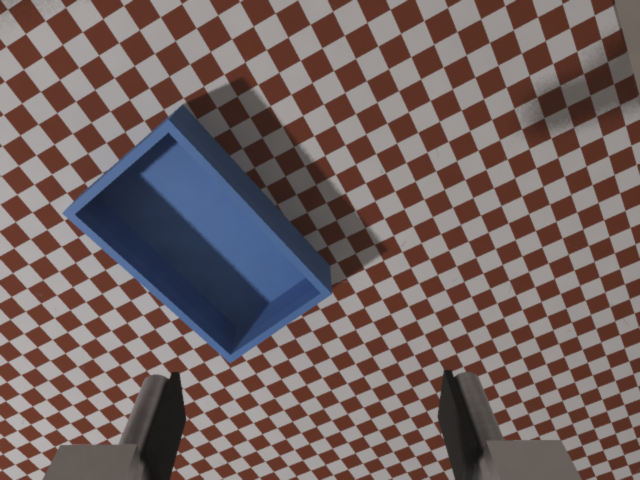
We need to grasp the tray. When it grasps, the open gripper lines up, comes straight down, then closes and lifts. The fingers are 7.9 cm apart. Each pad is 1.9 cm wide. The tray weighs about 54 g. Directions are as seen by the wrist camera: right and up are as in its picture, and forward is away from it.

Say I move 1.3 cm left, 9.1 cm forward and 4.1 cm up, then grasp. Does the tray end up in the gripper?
No.

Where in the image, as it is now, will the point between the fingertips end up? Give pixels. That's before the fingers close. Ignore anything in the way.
[287, 253]
